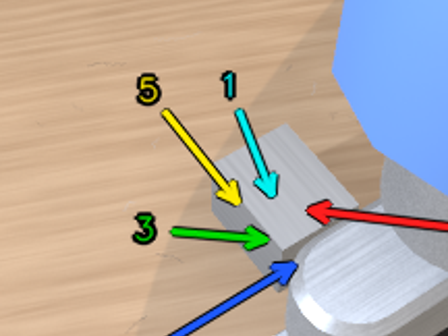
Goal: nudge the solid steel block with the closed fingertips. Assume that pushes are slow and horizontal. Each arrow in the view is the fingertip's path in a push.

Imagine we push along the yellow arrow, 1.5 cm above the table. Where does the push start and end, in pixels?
From (165, 112) to (236, 201)

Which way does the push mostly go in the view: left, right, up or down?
down

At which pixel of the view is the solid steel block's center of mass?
(282, 207)

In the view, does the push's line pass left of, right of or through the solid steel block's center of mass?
Left of it

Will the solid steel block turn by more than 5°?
Yes.
